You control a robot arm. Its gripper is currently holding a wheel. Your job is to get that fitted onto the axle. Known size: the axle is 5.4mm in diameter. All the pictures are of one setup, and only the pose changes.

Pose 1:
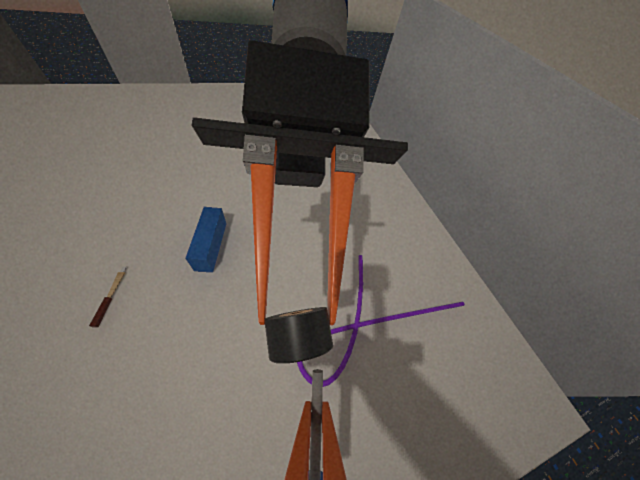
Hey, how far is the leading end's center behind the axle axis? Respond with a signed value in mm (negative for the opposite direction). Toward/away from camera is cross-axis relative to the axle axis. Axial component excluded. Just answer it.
4.3

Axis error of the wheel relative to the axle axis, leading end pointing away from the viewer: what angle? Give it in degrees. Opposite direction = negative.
-3

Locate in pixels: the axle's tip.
(317, 371)

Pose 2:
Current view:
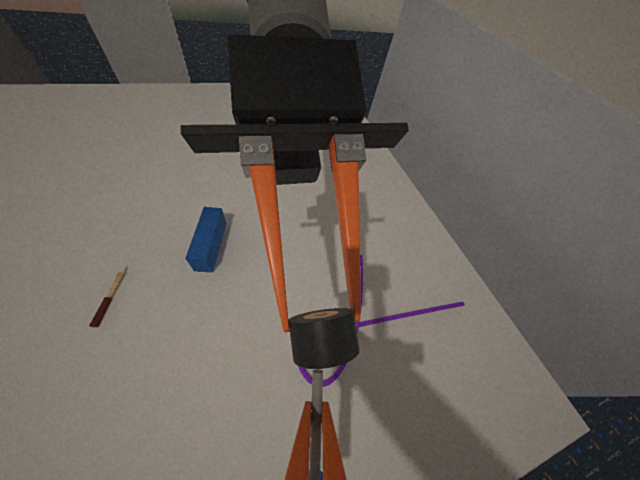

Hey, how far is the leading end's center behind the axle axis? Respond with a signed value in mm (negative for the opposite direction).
-0.1

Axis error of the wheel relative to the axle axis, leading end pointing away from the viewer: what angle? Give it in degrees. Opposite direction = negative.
2

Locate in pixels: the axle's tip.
(317, 371)

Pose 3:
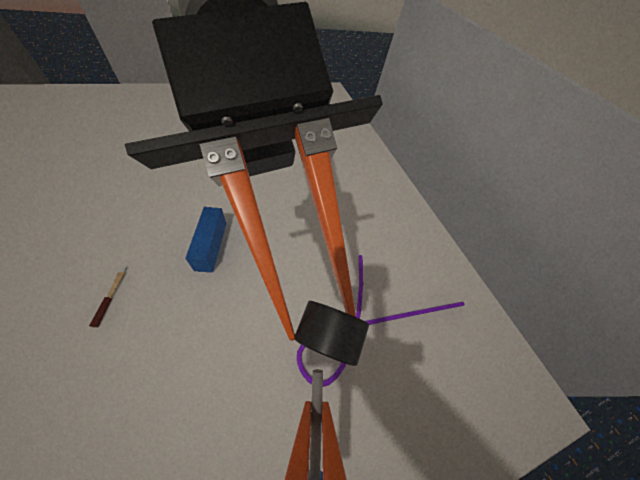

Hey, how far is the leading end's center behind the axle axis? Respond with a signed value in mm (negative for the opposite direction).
-2.2

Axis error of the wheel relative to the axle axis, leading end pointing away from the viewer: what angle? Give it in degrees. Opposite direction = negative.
-11

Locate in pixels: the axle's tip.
(317, 371)

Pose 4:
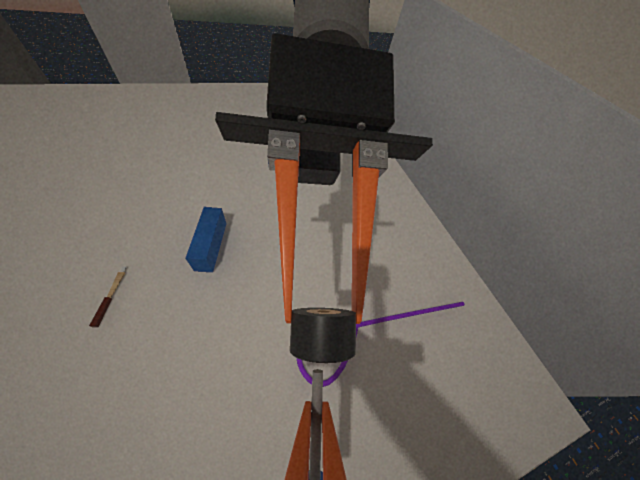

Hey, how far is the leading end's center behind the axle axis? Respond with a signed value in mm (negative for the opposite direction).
1.6

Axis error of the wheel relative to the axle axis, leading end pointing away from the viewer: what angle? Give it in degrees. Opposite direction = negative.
0

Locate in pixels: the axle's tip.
(317, 371)

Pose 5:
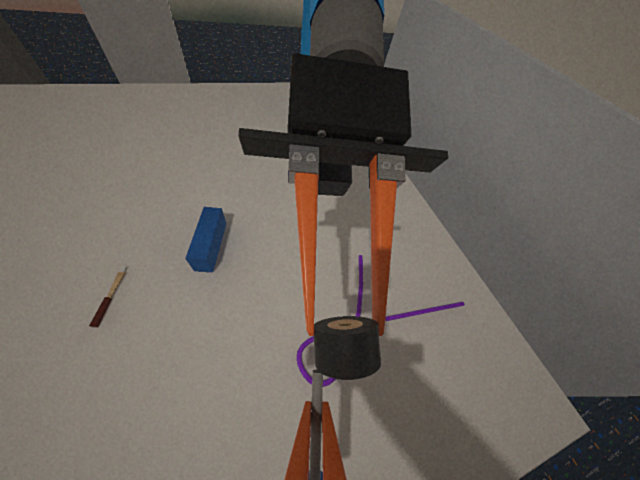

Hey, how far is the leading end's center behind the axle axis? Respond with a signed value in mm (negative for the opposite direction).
4.6

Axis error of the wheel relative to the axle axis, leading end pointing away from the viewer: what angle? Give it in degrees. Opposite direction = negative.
5

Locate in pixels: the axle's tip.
(317, 371)

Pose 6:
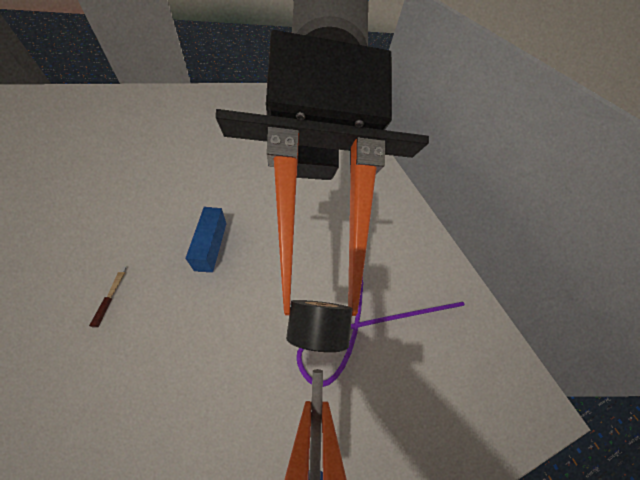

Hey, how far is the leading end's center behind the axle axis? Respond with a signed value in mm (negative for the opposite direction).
6.6

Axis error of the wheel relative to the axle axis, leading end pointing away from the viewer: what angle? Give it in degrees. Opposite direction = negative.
-1

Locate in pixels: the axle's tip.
(317, 371)

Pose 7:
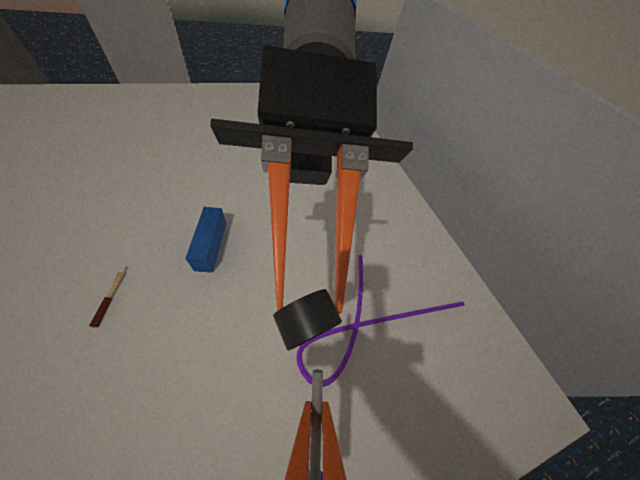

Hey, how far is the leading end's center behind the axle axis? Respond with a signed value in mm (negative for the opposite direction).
9.8

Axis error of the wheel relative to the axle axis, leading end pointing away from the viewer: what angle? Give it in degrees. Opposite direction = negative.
-11

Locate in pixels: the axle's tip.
(317, 371)
